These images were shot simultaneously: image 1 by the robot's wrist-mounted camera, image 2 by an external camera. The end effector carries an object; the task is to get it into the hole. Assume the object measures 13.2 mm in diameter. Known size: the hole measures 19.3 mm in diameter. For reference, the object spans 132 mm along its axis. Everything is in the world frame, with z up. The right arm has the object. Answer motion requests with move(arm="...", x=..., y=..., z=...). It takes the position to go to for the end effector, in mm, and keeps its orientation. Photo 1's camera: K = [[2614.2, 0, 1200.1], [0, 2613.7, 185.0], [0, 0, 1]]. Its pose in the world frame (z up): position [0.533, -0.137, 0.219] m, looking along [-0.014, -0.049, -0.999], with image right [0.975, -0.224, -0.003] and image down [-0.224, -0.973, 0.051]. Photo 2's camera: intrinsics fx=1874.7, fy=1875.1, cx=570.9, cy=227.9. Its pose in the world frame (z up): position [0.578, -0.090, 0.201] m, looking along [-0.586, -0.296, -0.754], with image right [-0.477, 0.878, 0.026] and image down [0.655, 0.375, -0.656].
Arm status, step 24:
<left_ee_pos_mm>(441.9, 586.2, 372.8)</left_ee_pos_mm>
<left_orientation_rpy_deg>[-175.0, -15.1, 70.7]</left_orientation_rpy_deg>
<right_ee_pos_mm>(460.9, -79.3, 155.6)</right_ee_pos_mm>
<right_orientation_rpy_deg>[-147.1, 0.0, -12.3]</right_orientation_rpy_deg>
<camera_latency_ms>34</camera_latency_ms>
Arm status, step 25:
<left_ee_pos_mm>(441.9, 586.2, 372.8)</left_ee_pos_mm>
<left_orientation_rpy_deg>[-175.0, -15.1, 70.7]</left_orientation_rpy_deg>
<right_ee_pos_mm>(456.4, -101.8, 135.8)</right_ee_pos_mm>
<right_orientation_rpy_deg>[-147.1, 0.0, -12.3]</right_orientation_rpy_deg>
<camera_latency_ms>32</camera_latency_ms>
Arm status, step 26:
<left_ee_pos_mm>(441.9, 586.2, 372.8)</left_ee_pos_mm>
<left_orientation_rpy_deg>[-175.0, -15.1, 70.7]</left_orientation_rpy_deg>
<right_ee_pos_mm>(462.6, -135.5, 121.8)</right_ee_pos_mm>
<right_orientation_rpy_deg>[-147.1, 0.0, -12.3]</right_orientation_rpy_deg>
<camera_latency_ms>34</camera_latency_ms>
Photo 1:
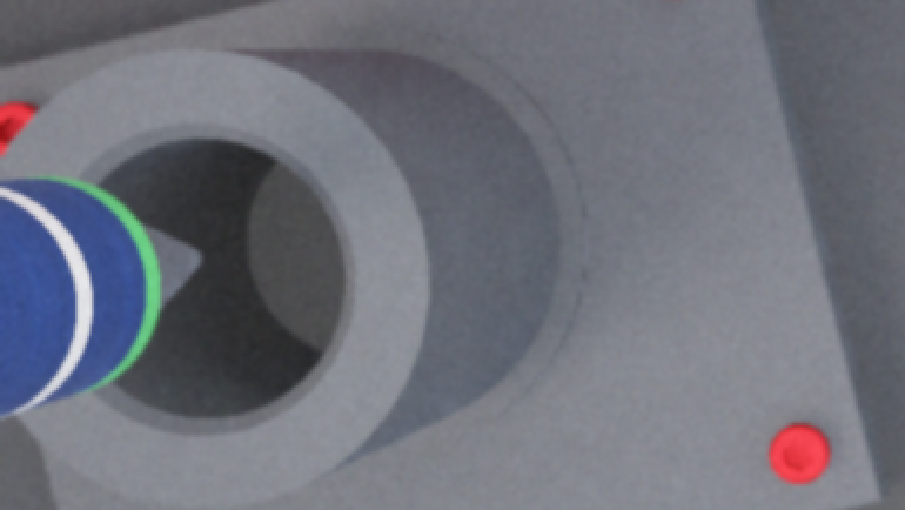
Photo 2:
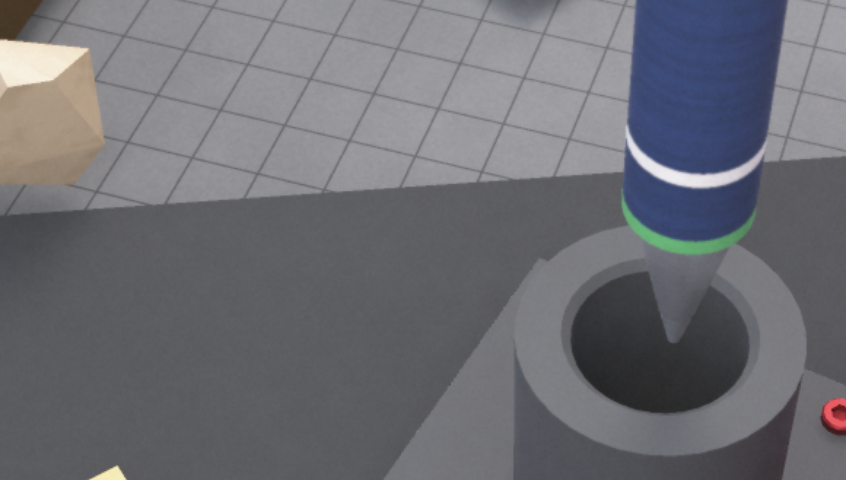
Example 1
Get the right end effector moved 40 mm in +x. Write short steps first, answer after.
Now at (462.6, -135.5, 121.8)
Move by (40.0, 0.0, 0.0)
x: 462.6 + 40.0 = 502.6
y: -135.5 + 0.0 = -135.5
z: 121.8 + 0.0 = 121.8
Answer: move(arm="right", x=502.6, y=-135.5, z=121.8)
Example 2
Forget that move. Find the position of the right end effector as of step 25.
(456.4, -101.8, 135.8)
